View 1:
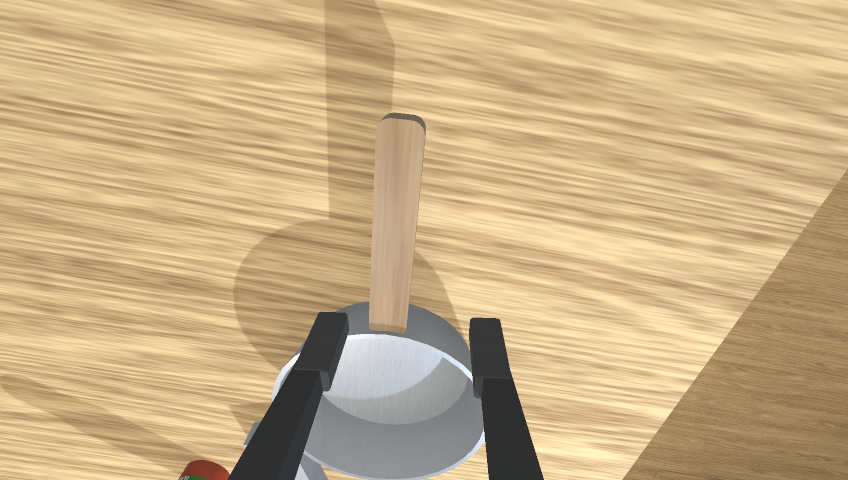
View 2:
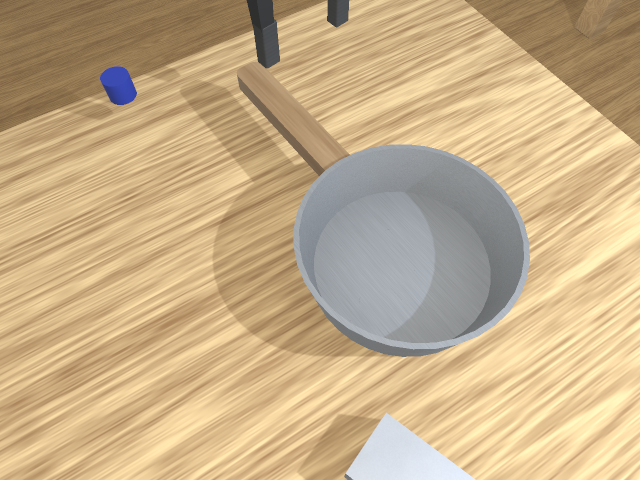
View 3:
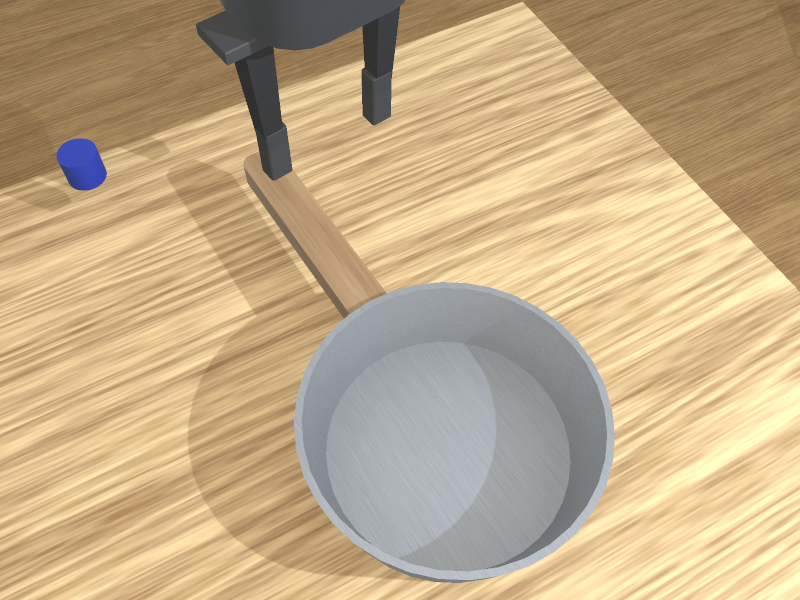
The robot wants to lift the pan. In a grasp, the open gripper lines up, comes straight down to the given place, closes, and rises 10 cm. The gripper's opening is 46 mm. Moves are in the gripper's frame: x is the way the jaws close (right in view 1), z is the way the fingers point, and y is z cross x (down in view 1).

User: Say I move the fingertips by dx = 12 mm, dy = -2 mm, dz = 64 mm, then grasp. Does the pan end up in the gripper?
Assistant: No

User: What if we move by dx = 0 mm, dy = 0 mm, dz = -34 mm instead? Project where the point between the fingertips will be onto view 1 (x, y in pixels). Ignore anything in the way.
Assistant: (399, 400)

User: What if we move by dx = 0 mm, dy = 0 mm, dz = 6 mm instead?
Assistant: (409, 314)

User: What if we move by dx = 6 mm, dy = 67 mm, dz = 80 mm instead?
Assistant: (428, 324)
